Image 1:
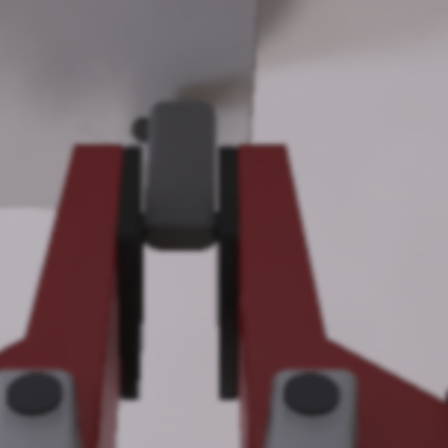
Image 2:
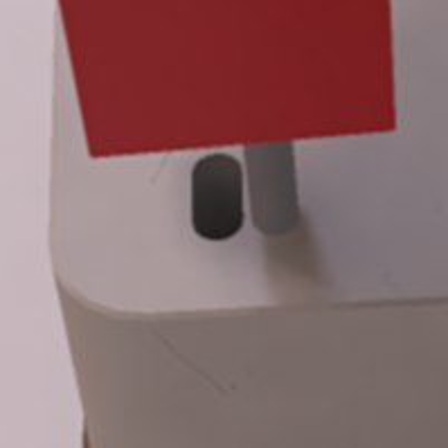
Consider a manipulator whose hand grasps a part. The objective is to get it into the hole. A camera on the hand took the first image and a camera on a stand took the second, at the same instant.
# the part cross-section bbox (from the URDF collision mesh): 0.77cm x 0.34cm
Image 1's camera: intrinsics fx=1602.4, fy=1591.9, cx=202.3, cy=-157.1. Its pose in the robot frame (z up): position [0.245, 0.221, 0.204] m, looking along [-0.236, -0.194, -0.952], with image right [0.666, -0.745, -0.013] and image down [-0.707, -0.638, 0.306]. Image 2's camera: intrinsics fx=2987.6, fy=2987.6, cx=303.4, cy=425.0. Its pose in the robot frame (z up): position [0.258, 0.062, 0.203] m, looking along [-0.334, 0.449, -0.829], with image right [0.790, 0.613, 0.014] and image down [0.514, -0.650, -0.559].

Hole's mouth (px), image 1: [164, 130]
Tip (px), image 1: [182, 112]
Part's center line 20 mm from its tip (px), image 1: [180, 213]
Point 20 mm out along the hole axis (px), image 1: [156, 231]
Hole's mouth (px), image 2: [217, 196]
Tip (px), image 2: [273, 195]
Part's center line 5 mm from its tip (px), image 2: [268, 151]
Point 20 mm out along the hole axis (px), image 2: [192, 9]
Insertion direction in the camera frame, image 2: [0.06, 0.56, 0.83]
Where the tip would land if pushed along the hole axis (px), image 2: [275, 216]
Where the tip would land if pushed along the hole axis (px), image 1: [183, 101]

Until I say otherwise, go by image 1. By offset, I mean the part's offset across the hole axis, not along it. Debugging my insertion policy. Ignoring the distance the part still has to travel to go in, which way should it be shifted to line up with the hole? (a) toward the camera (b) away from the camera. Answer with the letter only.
b

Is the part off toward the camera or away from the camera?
toward the camera

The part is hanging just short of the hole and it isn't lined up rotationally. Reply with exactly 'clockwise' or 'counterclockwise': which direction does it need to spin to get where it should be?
clockwise

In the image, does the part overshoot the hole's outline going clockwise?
No.

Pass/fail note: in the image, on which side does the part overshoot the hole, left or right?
Right

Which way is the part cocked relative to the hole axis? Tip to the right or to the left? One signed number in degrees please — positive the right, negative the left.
-1
